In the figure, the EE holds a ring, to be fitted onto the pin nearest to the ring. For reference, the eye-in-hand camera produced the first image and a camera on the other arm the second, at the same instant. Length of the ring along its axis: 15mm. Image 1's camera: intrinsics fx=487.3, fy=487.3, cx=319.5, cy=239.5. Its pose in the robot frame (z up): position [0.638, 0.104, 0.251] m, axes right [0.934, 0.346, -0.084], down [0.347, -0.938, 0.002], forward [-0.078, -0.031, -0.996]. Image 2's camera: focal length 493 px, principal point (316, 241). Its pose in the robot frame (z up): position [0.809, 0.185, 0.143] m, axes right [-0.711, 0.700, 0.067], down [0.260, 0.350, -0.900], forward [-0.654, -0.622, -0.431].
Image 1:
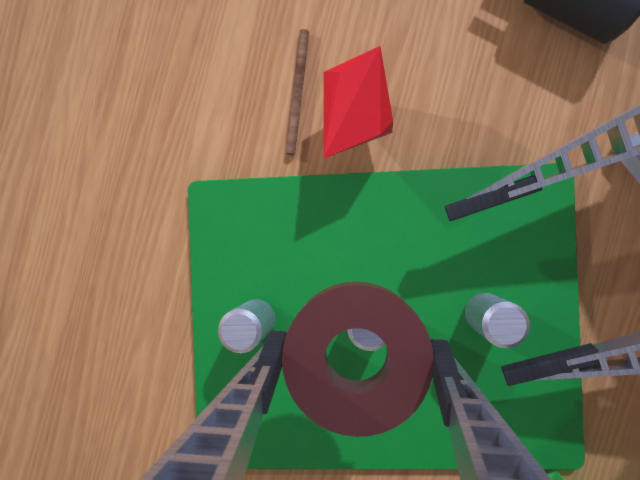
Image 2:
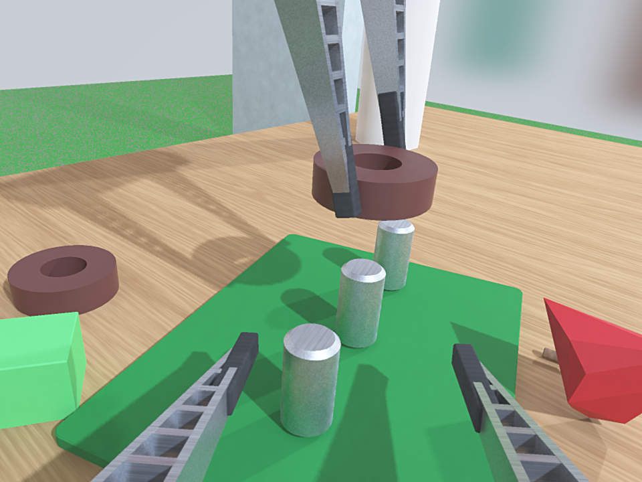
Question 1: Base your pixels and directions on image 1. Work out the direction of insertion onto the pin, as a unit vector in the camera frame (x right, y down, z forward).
[0.08, 0.00, 1.00]

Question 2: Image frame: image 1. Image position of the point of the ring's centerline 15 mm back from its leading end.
(357, 360)

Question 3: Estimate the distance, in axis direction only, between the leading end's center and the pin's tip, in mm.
31 mm

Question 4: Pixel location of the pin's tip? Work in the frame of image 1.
(369, 329)

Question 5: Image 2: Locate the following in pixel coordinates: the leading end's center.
(371, 195)

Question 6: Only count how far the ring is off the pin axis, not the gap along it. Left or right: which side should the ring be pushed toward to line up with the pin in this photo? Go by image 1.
right

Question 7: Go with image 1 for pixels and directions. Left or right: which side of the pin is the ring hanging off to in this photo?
left

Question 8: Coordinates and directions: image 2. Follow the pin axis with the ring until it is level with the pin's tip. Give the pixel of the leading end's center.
(363, 260)

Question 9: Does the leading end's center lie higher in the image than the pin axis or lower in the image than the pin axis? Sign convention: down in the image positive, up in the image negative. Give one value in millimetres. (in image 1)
2

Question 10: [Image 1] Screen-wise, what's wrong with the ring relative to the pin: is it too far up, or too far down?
It's too far down on the screen.

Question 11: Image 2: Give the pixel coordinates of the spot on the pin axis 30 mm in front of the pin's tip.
(371, 203)

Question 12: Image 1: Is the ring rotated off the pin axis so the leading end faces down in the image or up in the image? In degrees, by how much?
0°

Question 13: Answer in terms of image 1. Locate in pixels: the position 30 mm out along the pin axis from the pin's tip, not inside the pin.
(371, 344)

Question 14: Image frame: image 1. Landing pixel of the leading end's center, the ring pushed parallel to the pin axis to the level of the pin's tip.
(357, 334)

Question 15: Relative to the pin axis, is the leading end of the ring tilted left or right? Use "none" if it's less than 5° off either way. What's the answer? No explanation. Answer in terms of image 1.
none

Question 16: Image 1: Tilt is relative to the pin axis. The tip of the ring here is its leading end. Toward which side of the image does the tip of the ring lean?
Left

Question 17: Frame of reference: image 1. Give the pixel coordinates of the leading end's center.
(356, 350)

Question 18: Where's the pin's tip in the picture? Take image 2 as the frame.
(363, 266)

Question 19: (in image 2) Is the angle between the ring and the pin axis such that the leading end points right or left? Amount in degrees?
Right, 1°
